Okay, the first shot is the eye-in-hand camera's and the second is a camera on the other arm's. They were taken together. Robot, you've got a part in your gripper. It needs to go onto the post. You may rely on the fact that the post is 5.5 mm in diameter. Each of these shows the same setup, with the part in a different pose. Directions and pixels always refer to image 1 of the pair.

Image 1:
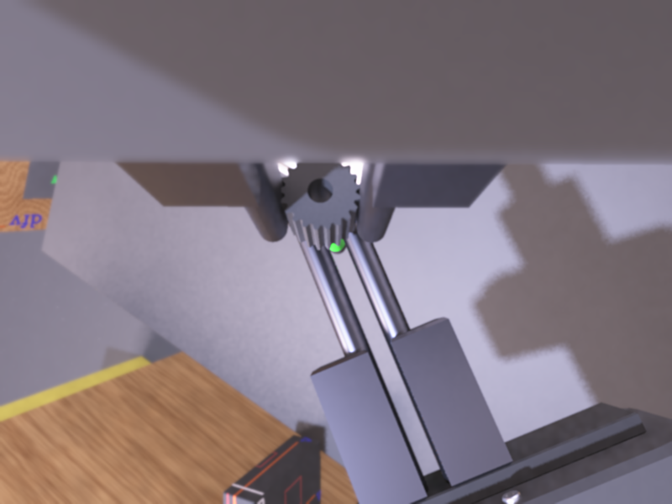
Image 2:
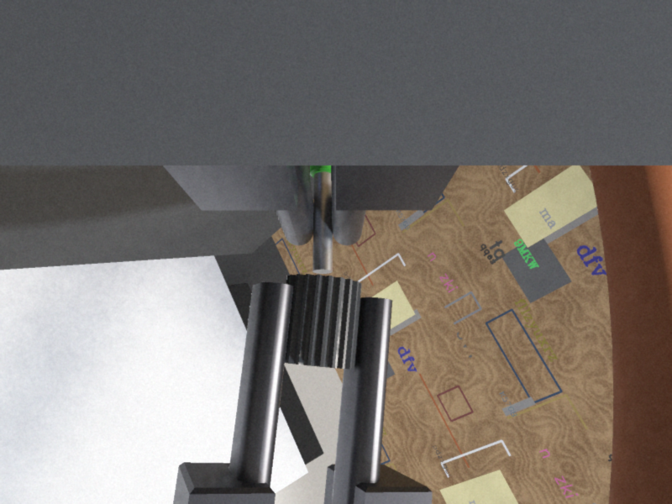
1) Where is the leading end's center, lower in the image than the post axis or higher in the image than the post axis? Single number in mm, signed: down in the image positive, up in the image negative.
2.5
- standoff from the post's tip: 3.1 mm

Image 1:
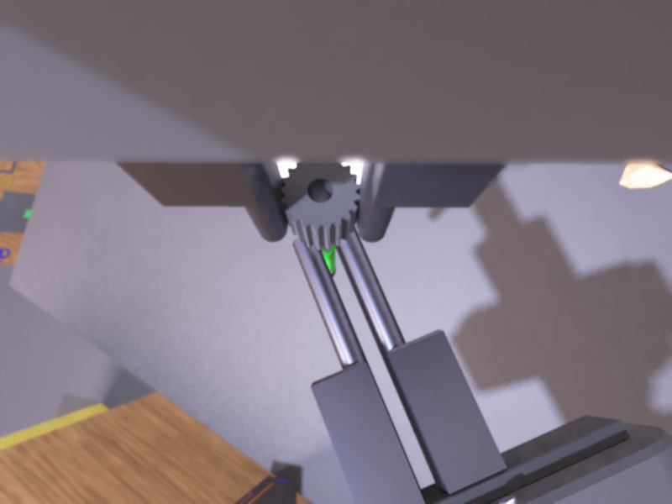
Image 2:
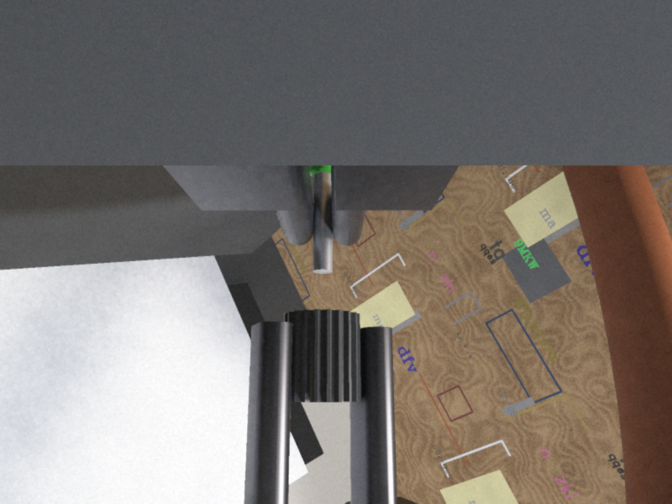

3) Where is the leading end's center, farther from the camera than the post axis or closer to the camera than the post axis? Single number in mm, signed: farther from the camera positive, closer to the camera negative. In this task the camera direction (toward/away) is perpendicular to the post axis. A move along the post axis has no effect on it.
0.0
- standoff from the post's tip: 11.9 mm

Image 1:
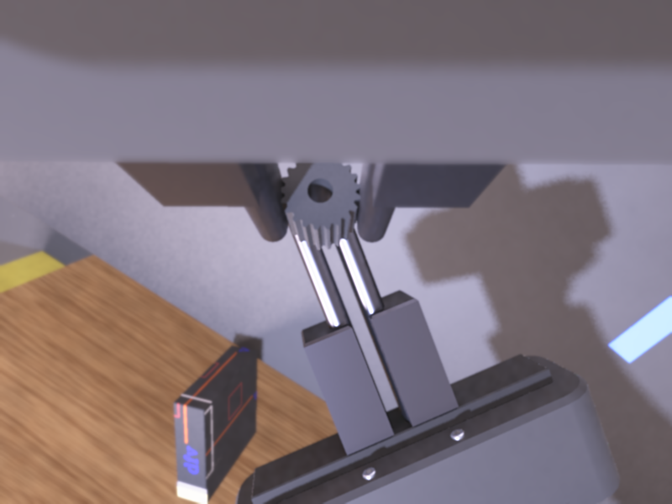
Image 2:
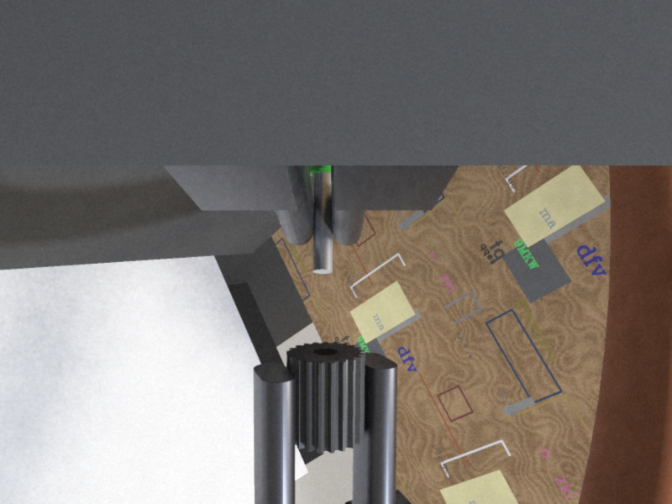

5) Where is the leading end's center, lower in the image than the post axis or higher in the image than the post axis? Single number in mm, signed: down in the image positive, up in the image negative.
2.4
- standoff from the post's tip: 22.0 mm

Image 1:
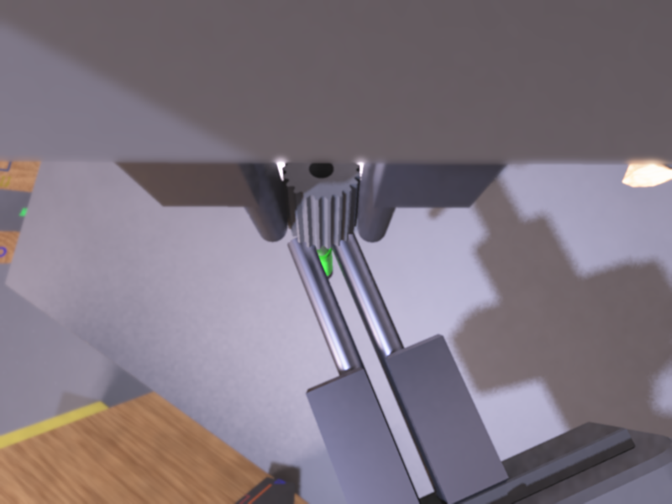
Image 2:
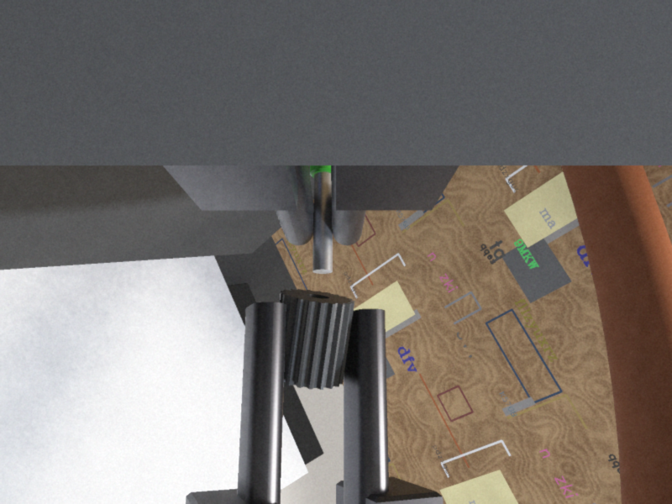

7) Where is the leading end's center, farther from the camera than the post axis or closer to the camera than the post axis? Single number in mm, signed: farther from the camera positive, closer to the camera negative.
0.4
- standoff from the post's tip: 6.9 mm

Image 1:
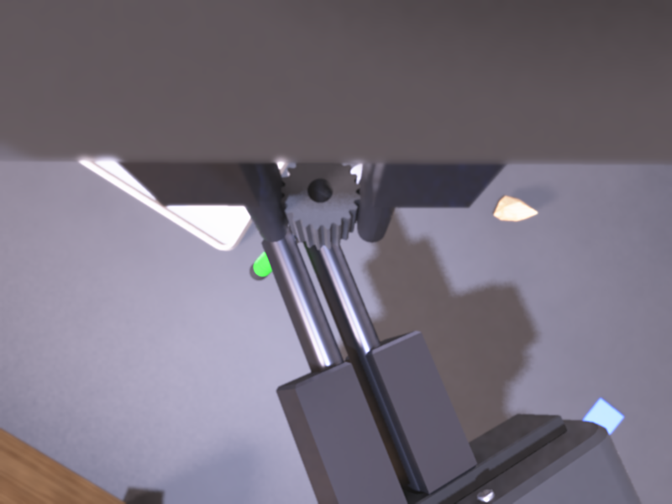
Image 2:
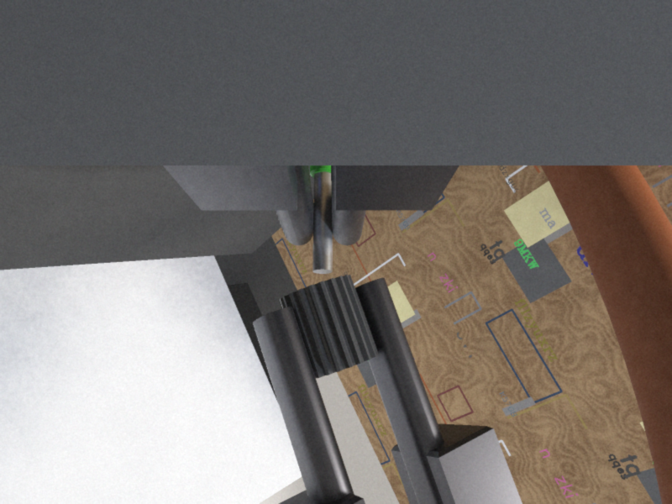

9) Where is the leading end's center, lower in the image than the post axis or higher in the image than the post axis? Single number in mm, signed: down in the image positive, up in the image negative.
0.1
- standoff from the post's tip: 4.7 mm

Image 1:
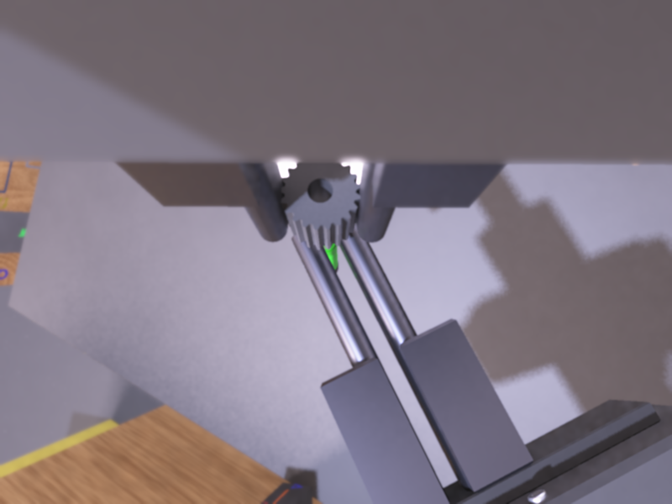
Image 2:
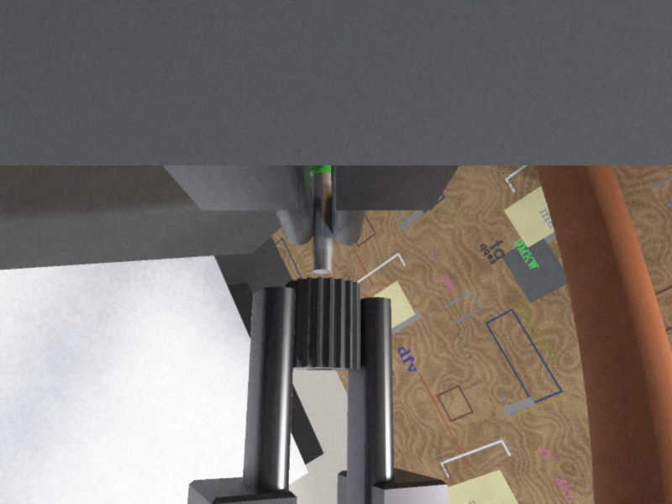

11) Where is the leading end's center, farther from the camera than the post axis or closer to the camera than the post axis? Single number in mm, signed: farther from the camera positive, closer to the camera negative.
-0.3
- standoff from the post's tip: 3.9 mm
